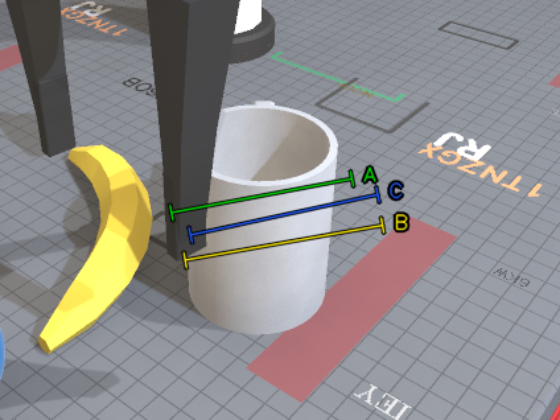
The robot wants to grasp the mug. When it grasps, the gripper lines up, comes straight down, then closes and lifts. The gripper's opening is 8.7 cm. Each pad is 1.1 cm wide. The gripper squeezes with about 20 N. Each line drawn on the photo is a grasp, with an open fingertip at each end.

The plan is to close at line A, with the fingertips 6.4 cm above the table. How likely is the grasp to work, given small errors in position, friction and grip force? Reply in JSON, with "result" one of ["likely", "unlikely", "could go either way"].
{"result": "likely"}
